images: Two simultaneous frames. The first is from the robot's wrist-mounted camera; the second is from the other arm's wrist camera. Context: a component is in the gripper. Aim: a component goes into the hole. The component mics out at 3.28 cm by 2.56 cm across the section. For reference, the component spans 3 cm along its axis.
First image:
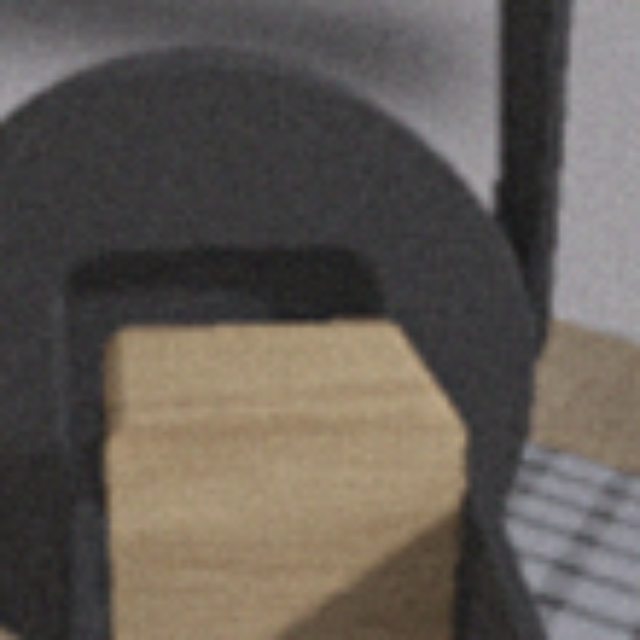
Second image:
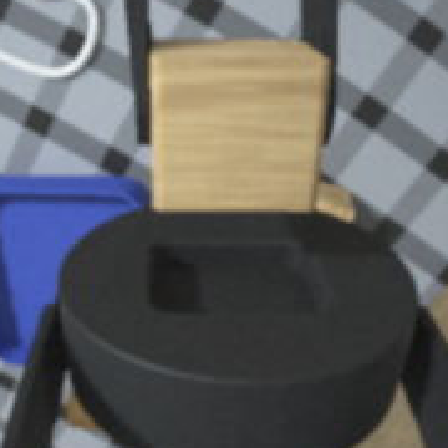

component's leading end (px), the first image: [255, 435]
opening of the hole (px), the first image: [219, 378]
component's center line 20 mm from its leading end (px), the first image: [274, 505]
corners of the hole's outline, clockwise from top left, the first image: [59, 261], [375, 253], [368, 489], [71, 499]
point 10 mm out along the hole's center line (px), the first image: [226, 404]
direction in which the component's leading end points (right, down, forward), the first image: [-0.01, -0.40, 0.91]
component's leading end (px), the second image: [230, 186]
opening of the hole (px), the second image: [236, 272]
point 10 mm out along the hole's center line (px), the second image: [238, 233]
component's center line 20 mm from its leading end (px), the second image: [234, 96]
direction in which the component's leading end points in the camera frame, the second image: [0.00, 0.82, 0.57]
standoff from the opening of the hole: 21.4 mm
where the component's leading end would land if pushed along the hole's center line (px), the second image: [226, 272]
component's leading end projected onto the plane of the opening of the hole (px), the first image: [238, 376]

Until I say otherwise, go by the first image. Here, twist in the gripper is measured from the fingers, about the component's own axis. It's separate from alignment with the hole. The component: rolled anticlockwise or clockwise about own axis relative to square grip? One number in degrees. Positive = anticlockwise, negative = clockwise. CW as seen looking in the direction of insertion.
0

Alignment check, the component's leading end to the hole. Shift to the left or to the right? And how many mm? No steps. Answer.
left, 2.3 mm

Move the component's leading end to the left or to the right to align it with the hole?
left

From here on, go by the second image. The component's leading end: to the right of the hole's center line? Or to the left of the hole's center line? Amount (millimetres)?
left, 2.3 mm

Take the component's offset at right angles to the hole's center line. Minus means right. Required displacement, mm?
-2.3 mm
